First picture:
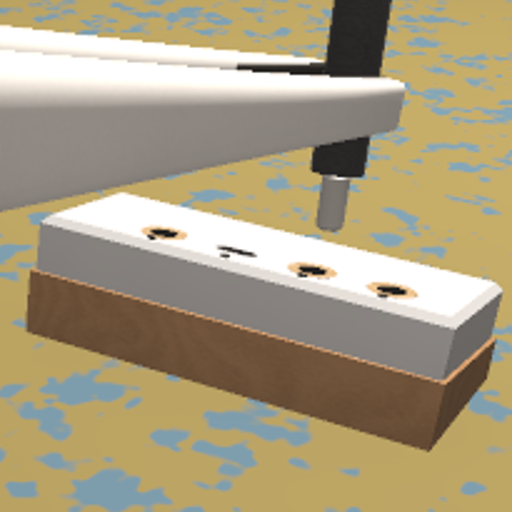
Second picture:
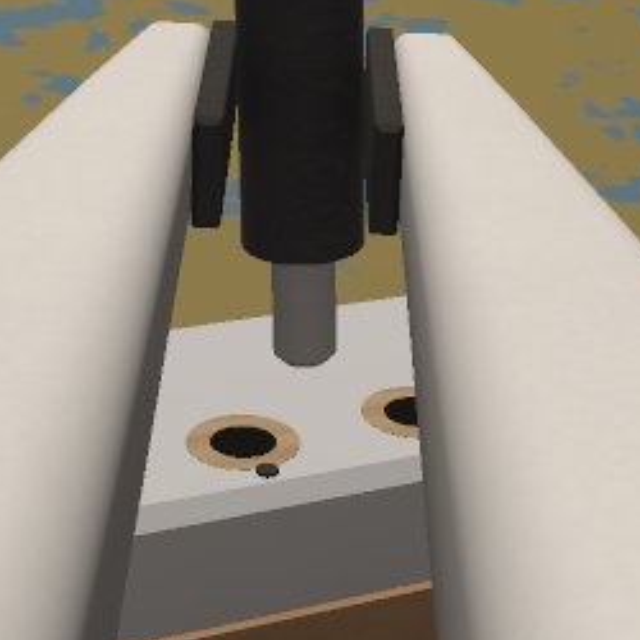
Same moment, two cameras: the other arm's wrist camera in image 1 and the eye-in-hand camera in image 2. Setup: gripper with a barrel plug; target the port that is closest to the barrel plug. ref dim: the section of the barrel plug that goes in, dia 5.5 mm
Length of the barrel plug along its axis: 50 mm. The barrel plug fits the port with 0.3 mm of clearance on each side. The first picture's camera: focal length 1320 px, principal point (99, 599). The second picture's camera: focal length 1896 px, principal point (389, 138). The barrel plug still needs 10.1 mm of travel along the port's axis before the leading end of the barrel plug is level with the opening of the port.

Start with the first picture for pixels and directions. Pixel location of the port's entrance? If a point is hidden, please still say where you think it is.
(312, 270)
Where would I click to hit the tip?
(328, 229)
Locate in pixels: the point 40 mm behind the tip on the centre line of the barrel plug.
(361, 10)
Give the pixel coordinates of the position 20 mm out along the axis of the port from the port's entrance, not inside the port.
(330, 171)
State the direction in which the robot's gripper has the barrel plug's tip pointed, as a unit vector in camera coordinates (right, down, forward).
[-0.07, 0.88, 0.46]
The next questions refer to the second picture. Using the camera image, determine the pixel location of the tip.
(305, 358)
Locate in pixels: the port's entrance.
(243, 442)
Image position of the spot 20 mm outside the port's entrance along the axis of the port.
(249, 236)
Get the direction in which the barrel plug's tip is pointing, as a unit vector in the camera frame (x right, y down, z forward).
[0.00, 0.94, 0.33]
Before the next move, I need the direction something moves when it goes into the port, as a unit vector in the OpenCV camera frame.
[-0.05, 0.94, 0.33]
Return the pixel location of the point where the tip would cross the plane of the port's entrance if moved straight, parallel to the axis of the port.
(300, 460)
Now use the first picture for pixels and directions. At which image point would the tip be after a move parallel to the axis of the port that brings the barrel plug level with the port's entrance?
(319, 279)
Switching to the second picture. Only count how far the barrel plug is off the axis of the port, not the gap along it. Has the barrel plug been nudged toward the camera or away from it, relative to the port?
Toward it
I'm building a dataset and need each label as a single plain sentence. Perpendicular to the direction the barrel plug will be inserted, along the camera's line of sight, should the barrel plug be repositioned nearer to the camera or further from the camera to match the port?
It should be repositioned further from the camera.
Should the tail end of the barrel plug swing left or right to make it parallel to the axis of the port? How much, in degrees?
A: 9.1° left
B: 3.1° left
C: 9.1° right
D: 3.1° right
D
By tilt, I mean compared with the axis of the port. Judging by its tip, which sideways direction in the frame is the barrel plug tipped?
Right
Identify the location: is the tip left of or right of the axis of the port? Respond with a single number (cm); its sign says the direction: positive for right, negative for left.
0.52
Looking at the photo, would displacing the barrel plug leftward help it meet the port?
Yes
